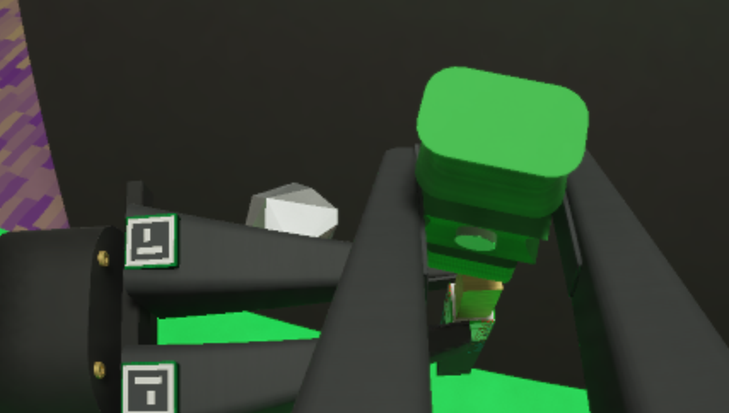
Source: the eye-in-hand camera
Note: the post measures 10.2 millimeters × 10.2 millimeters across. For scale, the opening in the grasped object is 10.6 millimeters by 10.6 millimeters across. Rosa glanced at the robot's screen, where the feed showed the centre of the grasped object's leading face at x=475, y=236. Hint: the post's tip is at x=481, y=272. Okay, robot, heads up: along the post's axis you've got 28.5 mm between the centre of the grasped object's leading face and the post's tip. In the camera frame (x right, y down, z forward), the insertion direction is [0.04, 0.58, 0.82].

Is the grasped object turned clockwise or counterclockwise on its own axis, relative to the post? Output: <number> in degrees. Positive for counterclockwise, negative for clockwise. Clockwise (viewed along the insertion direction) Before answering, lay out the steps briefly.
Across its leading end, its midline runs from x=433, y=227 to x=517, y=244
Matched to the post, that would run from x=432, y=238 to x=517, y=233
So it's rolled about 16° clockwise
Final answer: -16

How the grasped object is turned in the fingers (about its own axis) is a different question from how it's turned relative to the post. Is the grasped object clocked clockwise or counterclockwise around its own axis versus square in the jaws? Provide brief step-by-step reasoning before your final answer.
Across its leading end, its midline runs from x=433, y=227 to x=517, y=244
Square in the fingers, that would run from x=432, y=238 to x=517, y=233
So it's rolled about 16° clockwise
Final answer: clockwise
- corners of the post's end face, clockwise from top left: x=461, y=254, x=499, y=252, x=502, y=289, x=463, y=291
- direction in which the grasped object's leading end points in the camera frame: [0.04, 0.58, 0.82]
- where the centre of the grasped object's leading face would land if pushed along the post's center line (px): x=465, y=272
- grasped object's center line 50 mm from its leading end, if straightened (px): x=499, y=137
